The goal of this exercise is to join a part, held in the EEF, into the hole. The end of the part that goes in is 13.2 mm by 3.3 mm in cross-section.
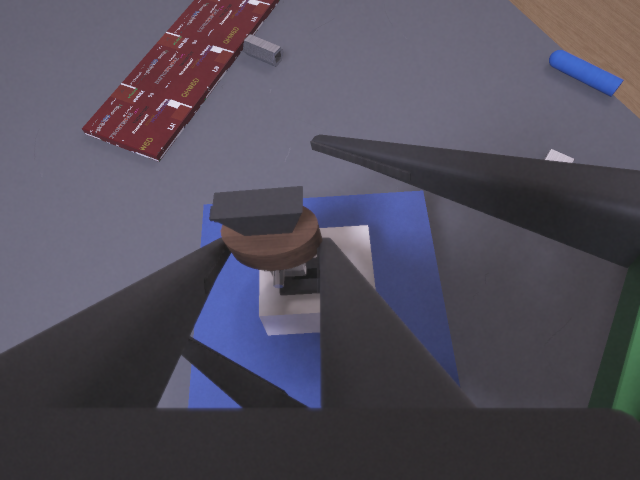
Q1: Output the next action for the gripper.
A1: Tilt the part's top 5° right, pivoting on its leading end. Turn it 3° counterclockwise, as seen from its top. Shift the part 8 mm right and 1 mm towards the camera. Then guide it straight in.
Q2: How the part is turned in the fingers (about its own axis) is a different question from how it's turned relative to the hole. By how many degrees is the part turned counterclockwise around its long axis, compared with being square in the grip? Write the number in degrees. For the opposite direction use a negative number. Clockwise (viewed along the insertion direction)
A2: 0
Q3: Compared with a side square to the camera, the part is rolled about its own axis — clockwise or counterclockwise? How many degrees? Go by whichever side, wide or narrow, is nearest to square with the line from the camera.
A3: clockwise, 24°
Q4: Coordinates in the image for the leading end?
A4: (289, 272)
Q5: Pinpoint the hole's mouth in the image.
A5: (309, 273)
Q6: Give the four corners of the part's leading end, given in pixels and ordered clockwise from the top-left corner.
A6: (274, 270), (305, 268), (305, 275), (274, 277)
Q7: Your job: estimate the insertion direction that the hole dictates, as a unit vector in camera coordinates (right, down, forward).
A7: [0.04, 0.46, 0.88]
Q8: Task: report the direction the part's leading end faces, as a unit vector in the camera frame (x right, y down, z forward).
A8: [0.13, 0.46, 0.88]
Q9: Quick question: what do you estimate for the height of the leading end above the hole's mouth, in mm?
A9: 1 mm
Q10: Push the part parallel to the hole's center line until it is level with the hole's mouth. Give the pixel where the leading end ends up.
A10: (290, 273)
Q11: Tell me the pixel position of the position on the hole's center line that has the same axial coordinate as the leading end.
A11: (309, 272)
